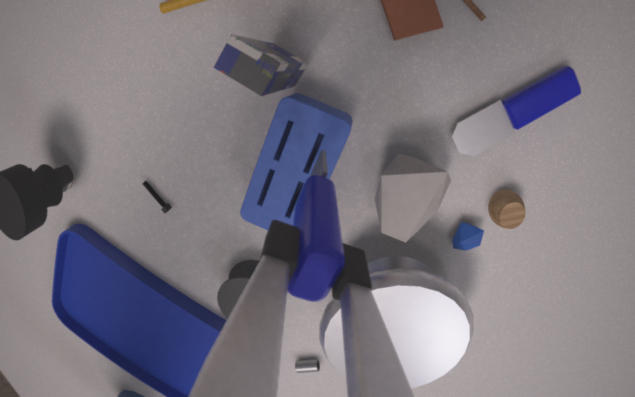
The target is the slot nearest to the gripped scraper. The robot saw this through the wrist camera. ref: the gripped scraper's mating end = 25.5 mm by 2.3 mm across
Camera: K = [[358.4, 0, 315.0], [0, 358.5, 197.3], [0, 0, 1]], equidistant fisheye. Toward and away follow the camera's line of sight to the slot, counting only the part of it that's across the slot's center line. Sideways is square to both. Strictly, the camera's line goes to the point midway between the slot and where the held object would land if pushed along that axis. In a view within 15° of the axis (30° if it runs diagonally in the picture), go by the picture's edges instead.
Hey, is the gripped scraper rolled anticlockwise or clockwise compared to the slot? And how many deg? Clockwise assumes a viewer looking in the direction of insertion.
0 degrees
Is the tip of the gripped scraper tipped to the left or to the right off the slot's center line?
left
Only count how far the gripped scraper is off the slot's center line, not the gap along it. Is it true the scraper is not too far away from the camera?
No
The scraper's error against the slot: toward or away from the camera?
Away
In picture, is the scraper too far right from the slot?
Yes
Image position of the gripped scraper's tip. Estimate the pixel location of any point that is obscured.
(315, 166)
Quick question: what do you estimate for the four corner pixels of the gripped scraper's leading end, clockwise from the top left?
(318, 156), (320, 156), (311, 176), (310, 175)
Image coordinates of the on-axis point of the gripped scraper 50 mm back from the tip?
(315, 203)
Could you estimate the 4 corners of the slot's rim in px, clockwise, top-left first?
(318, 133), (324, 135), (307, 173), (302, 171)
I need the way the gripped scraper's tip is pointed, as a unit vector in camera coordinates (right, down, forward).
[0.00, -0.41, 0.91]
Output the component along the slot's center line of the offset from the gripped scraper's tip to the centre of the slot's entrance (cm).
1.64 cm
